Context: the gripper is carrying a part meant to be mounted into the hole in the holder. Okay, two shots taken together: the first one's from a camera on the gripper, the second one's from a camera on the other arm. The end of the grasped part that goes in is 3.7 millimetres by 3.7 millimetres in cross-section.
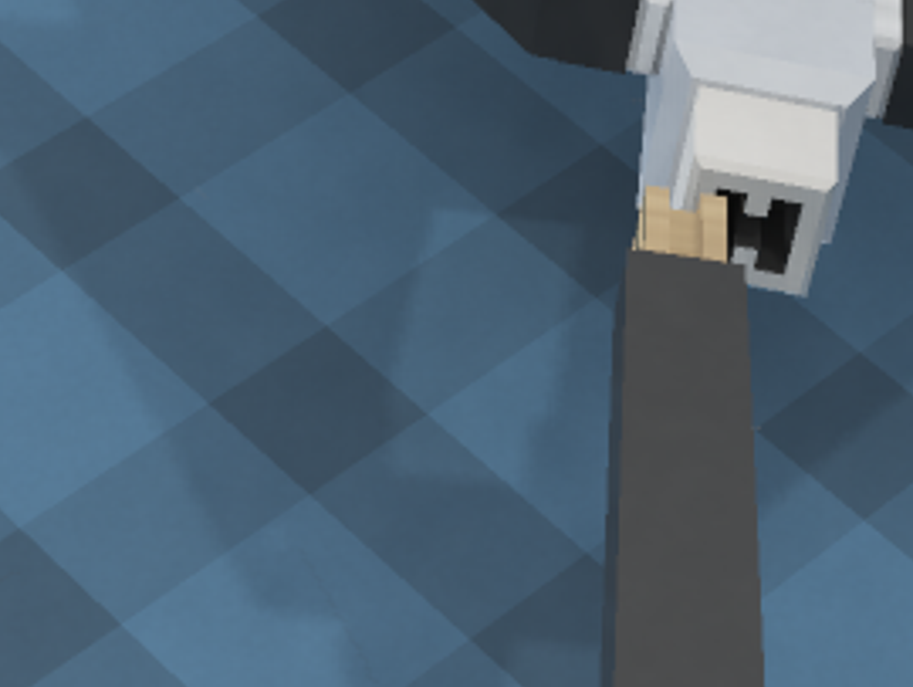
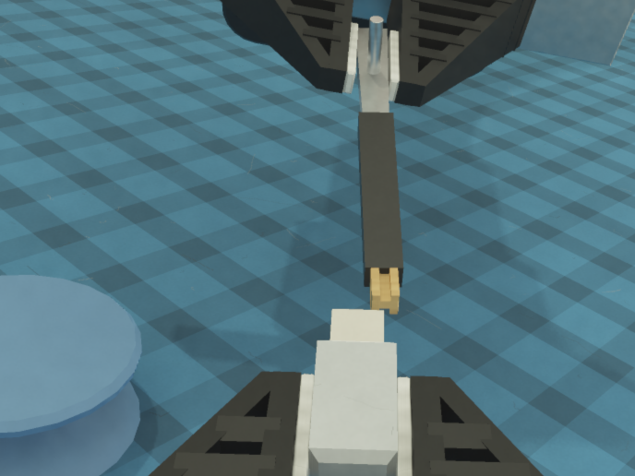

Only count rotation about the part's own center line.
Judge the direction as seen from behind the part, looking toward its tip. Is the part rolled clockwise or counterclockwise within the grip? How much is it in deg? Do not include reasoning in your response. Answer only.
clockwise, 9°

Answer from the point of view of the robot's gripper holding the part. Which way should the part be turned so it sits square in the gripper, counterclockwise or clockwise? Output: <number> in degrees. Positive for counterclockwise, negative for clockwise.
9

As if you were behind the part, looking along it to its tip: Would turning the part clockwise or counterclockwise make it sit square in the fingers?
counterclockwise
